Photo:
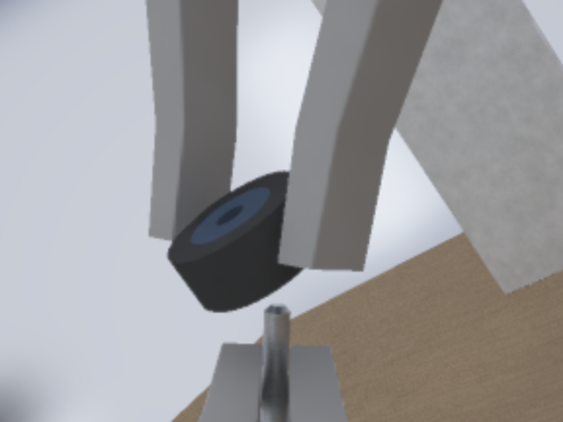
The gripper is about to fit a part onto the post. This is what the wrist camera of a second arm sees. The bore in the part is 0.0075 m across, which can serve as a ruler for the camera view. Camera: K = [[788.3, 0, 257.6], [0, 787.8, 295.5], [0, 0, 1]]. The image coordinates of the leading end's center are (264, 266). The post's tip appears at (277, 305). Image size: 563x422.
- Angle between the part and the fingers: 42.9°
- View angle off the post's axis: 77.5°
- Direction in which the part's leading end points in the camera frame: [0.53, 0.76, 0.38]
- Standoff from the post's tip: 9.7 mm
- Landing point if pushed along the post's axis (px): (263, 307)
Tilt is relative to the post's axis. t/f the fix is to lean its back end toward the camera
false
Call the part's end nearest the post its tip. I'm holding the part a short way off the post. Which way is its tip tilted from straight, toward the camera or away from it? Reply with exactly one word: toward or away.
away
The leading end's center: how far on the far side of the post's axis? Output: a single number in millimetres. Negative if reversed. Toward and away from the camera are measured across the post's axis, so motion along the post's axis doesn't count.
-2.6
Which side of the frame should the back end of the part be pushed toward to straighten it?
Right
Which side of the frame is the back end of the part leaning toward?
Left
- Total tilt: 35.8°
